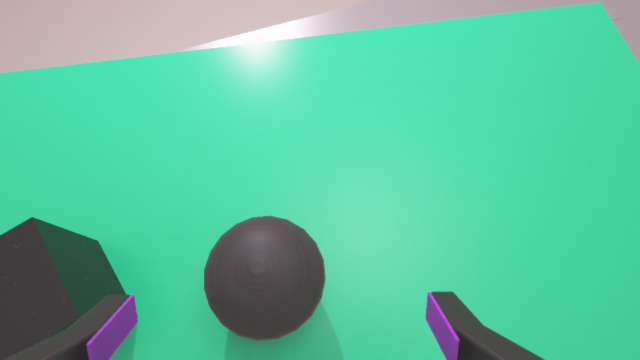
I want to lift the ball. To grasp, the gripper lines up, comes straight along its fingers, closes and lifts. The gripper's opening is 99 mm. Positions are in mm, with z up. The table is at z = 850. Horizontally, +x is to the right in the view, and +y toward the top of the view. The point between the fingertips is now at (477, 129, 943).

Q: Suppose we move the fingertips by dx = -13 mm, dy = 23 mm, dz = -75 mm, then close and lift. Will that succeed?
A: Yes.
